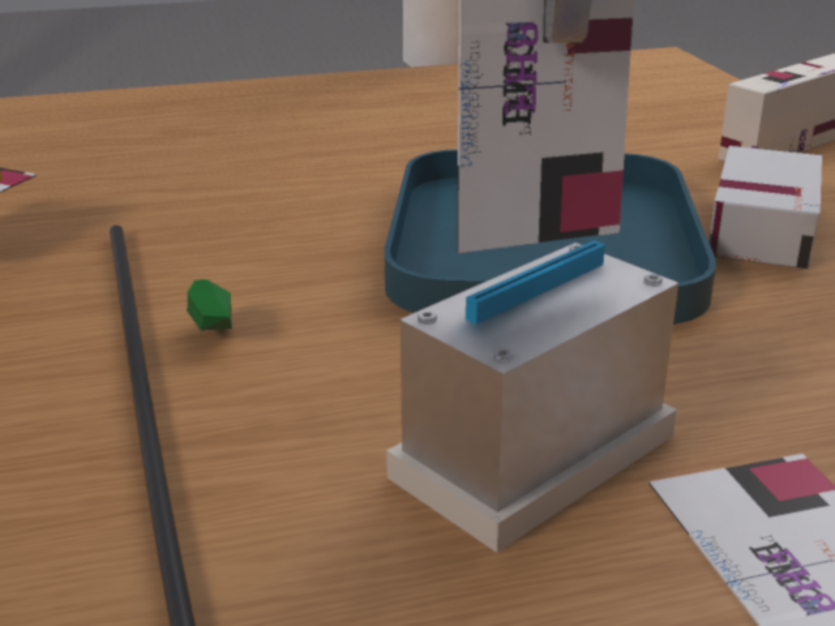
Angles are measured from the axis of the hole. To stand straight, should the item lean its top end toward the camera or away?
toward
